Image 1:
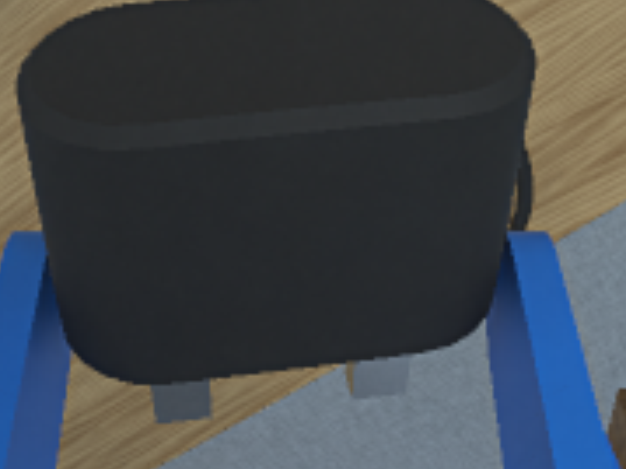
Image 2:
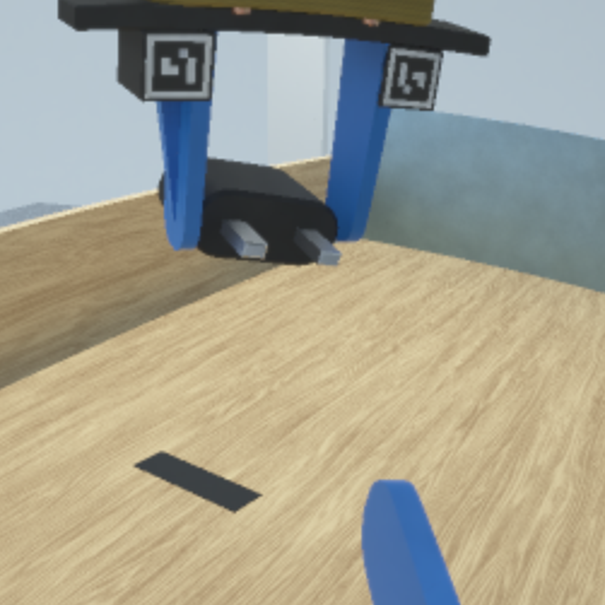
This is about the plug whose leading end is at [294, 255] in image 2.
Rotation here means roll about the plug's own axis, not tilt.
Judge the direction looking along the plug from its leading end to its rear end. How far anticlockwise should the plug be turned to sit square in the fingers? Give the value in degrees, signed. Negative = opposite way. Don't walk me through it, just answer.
9
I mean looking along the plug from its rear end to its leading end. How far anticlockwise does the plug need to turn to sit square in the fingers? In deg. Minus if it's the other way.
-9
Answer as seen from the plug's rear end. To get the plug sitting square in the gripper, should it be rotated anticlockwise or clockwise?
Clockwise
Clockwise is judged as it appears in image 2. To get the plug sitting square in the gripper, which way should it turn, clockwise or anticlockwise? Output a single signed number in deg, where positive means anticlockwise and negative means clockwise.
9
